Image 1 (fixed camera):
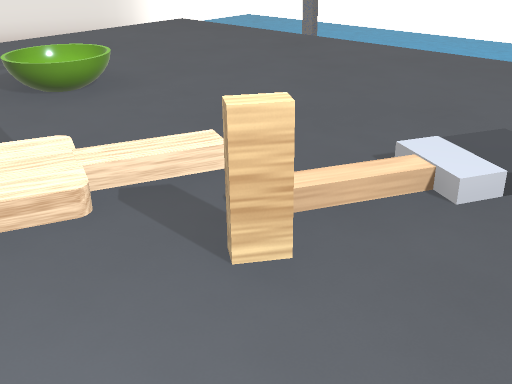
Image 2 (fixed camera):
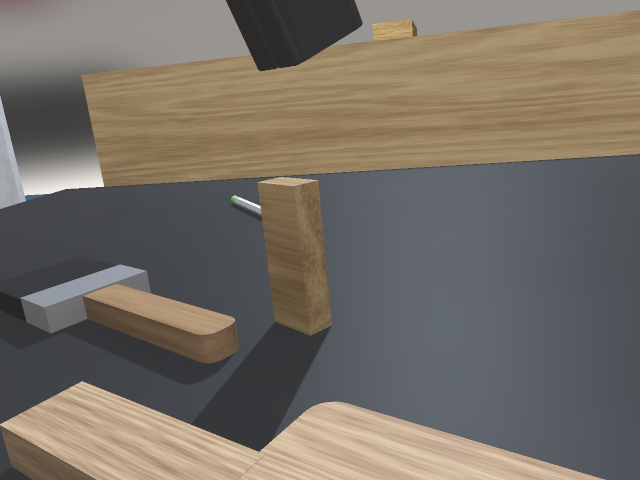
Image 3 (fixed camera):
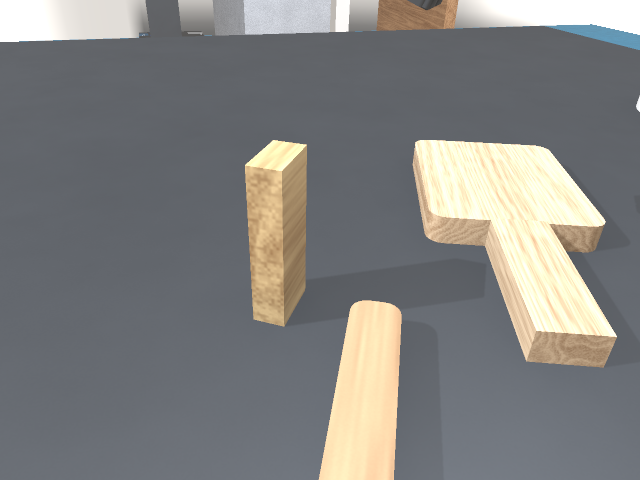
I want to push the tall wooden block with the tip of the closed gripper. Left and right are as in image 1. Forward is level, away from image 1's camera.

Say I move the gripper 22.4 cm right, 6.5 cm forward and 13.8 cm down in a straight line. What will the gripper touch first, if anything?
The paintbrush
